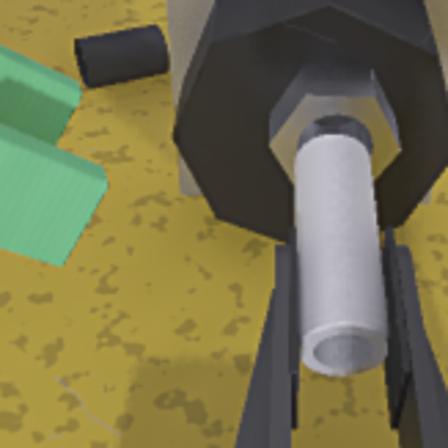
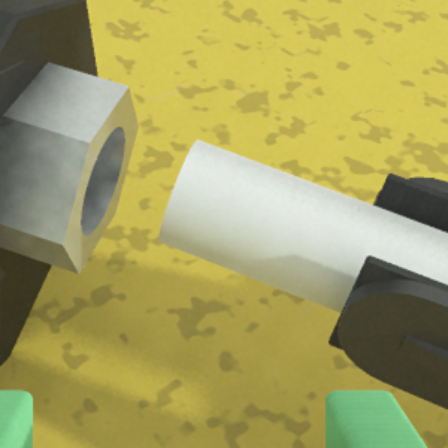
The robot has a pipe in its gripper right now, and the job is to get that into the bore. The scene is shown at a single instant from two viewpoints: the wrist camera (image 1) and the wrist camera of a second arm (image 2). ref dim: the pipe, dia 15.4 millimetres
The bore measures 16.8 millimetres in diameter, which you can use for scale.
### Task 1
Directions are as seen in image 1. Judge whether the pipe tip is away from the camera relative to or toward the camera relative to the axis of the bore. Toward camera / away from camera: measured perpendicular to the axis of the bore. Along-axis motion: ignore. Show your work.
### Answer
Image 1: leading end at [332, 164], bore at [335, 147]
Image 2: leading end at [178, 190], bore at [103, 181]
Let g be the gap along the axis, d the offset away from image 1's camera, and s the offset to the right in image 1
s ≈ -0.8 mm
In image 1 it looks 3.3 mm out along the axis: 0.57 g + 0.82 d = 3.3
In image 2 it looks 10.5 mm out along the axis: 0.97 g + 0.19 d + 0.15 s = 10.5
Solving: g = 11.8 mm, d = -4.2 mm
=> Toward
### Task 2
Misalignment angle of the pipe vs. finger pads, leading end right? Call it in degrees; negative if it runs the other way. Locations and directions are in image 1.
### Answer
0
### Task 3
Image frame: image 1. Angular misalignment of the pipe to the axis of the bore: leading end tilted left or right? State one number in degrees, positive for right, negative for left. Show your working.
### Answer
Leading end at [332, 164]
30 mm back along its center line: [339, 275]
If it were straight, that would be at [338, 264]
The difference has a component of 0.1 px right
At about 5.62 px/mm, that's 0.1 / 5.62 = 0.0 mm
Its back end leans asin(0.0 / 30) = 0° that way
=> 0
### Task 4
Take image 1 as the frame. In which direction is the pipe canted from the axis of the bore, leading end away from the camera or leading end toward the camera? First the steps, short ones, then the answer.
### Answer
If it were straight, the pipe would be seen about 36° from end-on
It's seen about 41° from end-on
Its back end leans 41 - 36 = 5° away from the camera, so its leading end points toward the camera
=> Toward
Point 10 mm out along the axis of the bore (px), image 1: [336, 175]
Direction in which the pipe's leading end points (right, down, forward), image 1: [0.00, -0.78, 0.62]
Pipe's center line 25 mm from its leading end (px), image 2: [346, 255]
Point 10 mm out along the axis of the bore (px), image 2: [167, 201]
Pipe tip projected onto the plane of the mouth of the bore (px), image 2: [101, 166]
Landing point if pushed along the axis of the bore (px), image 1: [330, 132]
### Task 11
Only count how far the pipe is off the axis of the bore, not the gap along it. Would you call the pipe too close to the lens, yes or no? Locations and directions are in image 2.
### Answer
Yes
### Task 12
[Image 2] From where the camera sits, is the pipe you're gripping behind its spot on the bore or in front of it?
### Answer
In front
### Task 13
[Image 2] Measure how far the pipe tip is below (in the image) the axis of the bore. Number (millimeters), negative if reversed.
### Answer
-2.0
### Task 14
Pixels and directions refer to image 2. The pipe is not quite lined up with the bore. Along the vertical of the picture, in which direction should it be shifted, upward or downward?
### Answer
Downward
